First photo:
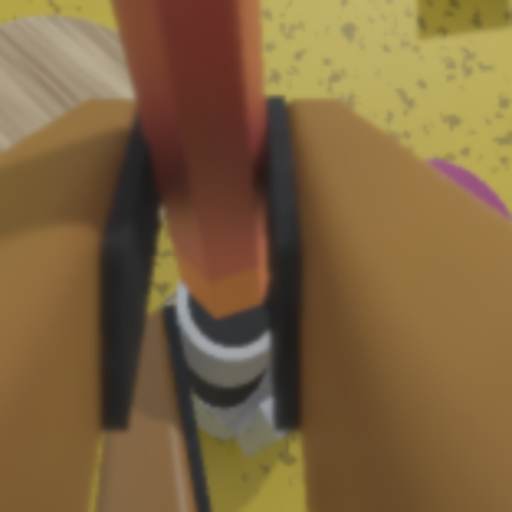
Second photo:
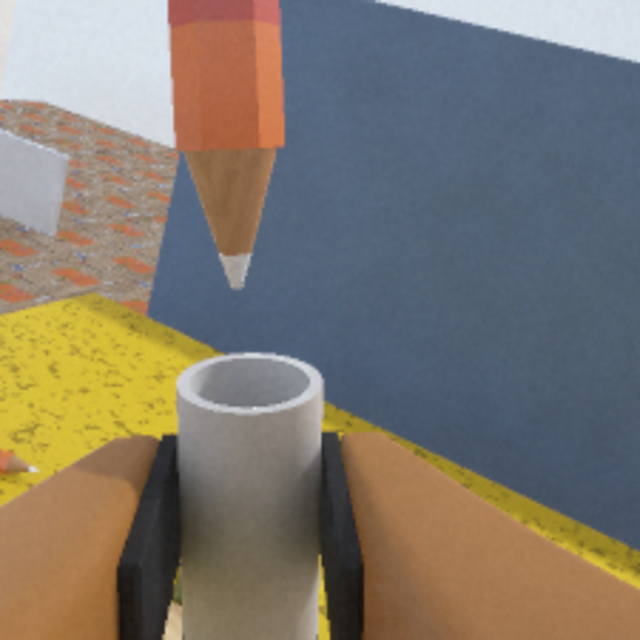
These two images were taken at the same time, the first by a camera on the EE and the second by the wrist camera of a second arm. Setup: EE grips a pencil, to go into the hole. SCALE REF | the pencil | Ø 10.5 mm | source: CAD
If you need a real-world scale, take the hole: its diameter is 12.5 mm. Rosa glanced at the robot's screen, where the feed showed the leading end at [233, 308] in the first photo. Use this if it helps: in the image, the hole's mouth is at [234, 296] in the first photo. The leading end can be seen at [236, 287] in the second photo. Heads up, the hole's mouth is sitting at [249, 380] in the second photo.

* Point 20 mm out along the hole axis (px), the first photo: [238, 263]
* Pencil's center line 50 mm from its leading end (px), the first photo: [205, 119]
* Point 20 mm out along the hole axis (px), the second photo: [249, 191]
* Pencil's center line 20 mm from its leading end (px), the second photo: [227, 79]
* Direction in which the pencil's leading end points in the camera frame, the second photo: [0.04, 0.99, 0.09]
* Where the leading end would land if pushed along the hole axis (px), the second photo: [237, 394]
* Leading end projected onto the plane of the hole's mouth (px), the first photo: [230, 323]
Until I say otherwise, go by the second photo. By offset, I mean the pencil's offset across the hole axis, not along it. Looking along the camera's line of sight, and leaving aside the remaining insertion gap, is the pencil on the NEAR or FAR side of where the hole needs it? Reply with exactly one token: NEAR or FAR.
NEAR
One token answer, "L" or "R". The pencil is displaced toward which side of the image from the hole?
L
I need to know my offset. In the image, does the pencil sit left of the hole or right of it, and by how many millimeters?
Left of it, 1 mm
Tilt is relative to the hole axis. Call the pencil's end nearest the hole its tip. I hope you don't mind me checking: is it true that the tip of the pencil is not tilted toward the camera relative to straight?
No
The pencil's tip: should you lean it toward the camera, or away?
away
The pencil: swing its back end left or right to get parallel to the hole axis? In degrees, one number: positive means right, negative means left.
2
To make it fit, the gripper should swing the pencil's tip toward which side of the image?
Left
